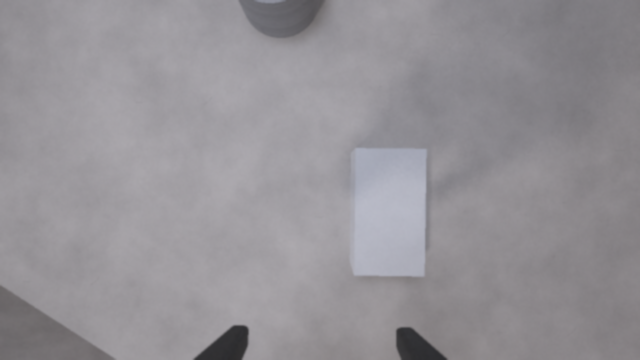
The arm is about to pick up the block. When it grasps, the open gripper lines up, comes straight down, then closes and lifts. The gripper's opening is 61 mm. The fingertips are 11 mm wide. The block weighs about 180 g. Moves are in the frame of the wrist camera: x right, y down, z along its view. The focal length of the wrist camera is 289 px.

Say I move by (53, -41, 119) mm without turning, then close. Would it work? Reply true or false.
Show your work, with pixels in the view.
Open fingertips: (348, 209) and (422, 210)
Their height above the table: 21 mm
Way in: clear.
The fingers overlap it by 17 mm from their tips.
Width at the pads: 53 mm
Once gripped, the pads press on it head-on.
Weight: about 180 g
Center of mass: (384, 209), 2 mm horizontally from the middle of where it's gripped
The pads can hold that.
Answer: true
